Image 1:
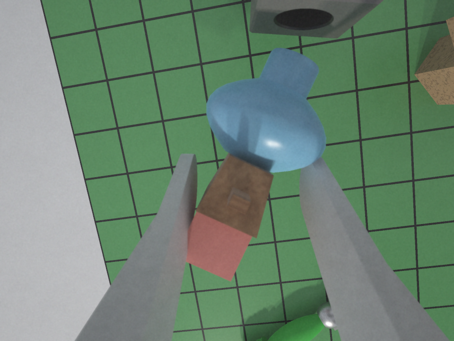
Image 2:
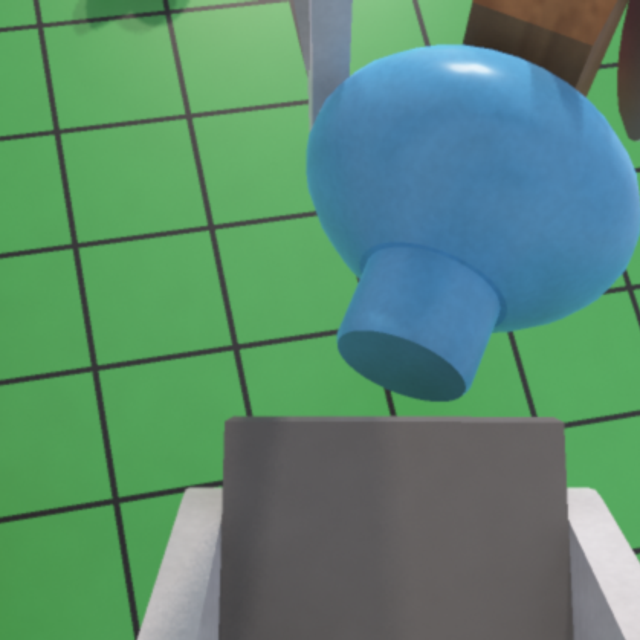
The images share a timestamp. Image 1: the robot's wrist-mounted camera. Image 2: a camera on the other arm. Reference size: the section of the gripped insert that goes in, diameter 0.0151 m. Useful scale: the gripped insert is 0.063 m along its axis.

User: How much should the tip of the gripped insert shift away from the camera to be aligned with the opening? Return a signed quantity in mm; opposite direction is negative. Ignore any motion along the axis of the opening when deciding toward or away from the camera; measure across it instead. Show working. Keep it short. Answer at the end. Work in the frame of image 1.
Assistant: Image 1: tip at (295, 60), opening at (303, 20)
Image 2: tip at (400, 367), opening at (394, 460)
Let g be the gap along the axis, d the offset away from image 1's camera, and s the offset to the right in image 1
s ≈ -1.2 mm
In image 1 it looks 10.4 mm out along the axis: 0.94 g + 0.33 d = 10.4
In image 2 it looks 9.7 mm out along the axis: 0.96 g - 0.28 d + 0.08 s = 9.7
Solving: g = 10.6 mm, d = 1.3 mm
Final answer: -1.3
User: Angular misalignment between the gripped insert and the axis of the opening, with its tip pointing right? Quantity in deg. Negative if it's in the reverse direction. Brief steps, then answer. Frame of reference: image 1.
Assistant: Tip at (295, 60)
50 mm back along its center line: (224, 213)
If it were straight, that would be at (282, 227)
The difference has a component of 57.7 px left
At about 3.25 px/mm, that's 57.7 / 3.25 = 17.8 mm
Its rear end leans asin(17.8 / 50) = 21° that way, so its tip points right
Final answer: 21
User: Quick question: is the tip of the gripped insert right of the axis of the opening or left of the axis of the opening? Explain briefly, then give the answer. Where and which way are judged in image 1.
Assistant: Tip at (295, 60), opening at (303, 20)
Gap along the axis ≈ 10.6 mm
Pushed straight in, it lands at (298, 22)
Its miss has a component of 4.2 px left
Scale that way ≈ 3.6 px/mm
Offset = 4.2 / 3.6 = 1.2 mm
Final answer: Left
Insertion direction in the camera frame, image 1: [0.06, -0.99, -0.11]
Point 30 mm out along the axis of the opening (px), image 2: (392, 191)
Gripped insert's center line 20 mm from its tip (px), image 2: (465, 207)
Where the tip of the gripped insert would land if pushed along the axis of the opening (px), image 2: (401, 465)
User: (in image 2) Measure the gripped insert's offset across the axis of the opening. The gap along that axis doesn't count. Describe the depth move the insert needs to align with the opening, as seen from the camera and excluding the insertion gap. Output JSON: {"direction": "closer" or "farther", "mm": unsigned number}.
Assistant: {"direction": "closer", "mm": 1.6}
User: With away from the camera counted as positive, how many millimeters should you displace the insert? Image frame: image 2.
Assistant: -1.6 mm
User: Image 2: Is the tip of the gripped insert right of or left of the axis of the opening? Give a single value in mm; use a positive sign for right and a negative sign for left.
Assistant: 0.7
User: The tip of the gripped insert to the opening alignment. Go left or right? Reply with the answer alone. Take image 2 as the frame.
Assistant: Left
